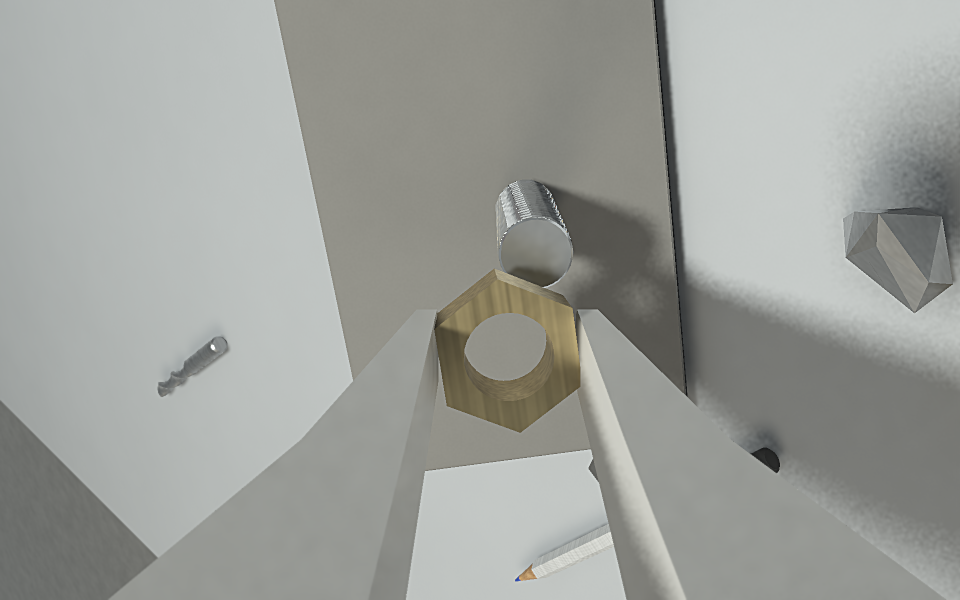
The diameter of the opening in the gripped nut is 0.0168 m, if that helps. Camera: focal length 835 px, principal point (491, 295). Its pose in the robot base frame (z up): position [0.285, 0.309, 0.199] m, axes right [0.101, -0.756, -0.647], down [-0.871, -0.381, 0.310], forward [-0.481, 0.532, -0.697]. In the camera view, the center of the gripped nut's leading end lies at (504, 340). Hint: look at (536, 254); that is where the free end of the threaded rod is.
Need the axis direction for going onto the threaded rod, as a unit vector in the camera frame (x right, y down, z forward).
[0.00, -0.29, 0.96]
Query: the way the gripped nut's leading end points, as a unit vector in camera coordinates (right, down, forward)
[-0.05, -0.18, 0.98]
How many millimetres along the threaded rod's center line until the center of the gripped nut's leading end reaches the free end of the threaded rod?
Unclear from nearly end-on: about 0 to 13 mm. A look from the side would settle it.
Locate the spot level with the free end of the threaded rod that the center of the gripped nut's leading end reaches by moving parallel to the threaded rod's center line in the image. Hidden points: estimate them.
(503, 325)
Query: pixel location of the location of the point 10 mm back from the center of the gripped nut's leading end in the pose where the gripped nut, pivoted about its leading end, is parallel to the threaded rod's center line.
(505, 358)
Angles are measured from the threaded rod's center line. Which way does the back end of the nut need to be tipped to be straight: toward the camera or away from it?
The back end needs to be tipped away from the camera.
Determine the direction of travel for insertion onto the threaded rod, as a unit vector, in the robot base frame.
[-0.21, 0.62, -0.75]
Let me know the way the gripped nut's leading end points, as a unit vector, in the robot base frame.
[-0.32, 0.63, -0.71]
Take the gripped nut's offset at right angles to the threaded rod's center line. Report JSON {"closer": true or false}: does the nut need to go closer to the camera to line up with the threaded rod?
{"closer": true}
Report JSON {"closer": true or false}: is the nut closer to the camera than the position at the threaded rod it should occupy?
{"closer": false}
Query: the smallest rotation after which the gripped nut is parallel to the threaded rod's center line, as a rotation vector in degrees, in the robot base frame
[-2, -5, -4]
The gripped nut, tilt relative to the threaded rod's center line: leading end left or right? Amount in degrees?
3° left
